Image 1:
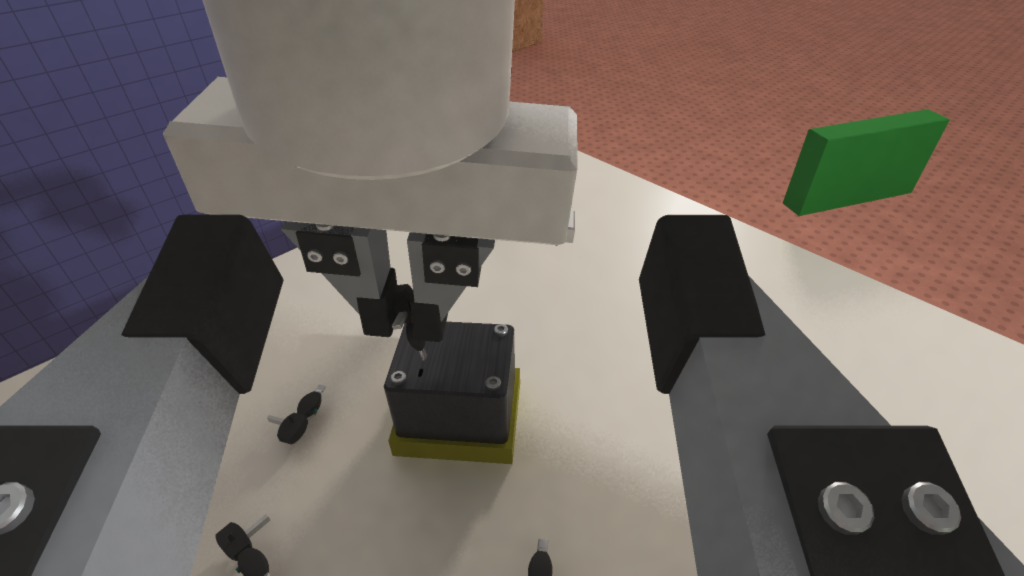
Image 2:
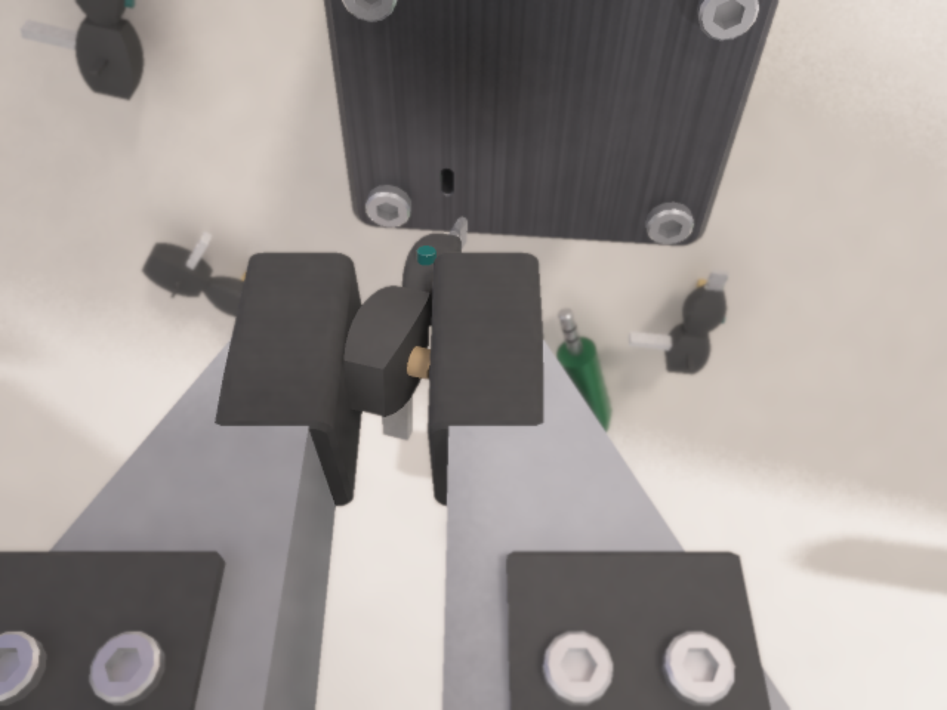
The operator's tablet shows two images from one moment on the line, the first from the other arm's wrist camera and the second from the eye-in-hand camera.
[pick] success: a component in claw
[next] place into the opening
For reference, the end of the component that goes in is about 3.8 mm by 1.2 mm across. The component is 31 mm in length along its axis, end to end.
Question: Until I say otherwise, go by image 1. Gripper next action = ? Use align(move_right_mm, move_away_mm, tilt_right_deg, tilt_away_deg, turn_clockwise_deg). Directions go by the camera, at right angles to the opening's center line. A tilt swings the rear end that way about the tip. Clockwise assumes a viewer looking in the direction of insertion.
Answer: align(-2.6, 1.0, 8, -15, 0)

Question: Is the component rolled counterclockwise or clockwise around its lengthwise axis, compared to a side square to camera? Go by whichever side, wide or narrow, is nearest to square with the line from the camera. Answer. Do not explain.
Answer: Clockwise
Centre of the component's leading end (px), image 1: (424, 357)
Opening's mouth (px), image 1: (420, 372)
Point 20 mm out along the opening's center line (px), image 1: (413, 337)
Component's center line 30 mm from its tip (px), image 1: (401, 290)
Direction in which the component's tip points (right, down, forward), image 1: [0.21, 0.86, 0.46]
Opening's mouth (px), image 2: (447, 182)
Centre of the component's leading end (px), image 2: (462, 230)
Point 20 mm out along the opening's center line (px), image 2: (430, 293)
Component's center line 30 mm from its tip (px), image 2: (368, 382)
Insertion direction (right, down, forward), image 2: [0.07, -0.77, 0.63]
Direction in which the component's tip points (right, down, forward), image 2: [0.28, -0.60, 0.75]
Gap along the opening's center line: 9.0 mm
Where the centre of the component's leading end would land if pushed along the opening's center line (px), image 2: (468, 183)
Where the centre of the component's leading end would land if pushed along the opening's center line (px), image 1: (427, 373)

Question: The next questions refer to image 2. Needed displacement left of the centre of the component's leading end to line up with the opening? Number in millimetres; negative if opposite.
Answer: 2.8

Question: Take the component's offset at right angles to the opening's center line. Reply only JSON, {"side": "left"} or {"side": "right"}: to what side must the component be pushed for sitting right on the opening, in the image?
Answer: {"side": "left"}
